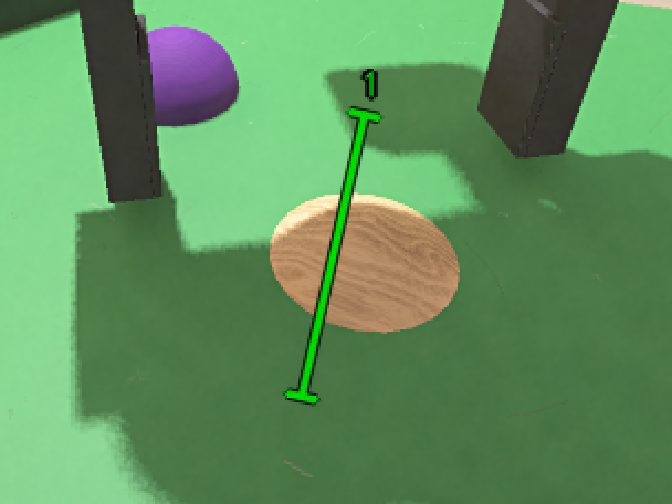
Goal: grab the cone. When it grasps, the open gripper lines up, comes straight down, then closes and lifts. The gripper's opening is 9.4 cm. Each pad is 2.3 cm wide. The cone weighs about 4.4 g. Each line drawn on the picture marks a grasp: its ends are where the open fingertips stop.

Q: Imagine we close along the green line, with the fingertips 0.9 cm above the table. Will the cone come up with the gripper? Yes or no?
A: No
